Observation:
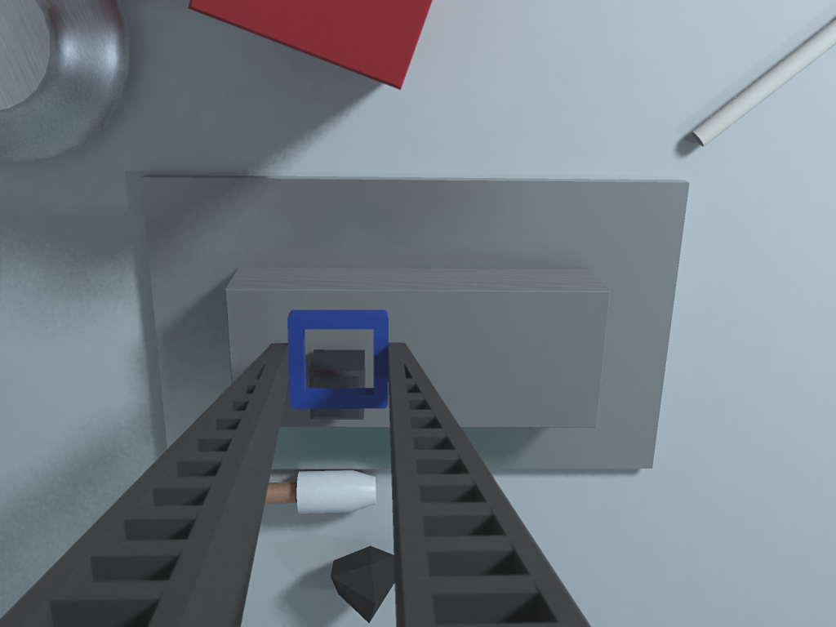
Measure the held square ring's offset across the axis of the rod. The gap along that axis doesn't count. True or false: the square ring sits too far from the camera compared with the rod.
False

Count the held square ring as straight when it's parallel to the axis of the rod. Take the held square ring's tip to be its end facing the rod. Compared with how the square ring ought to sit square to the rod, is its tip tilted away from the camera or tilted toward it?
Away from the camera

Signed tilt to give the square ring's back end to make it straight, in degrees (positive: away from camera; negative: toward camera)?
+4°
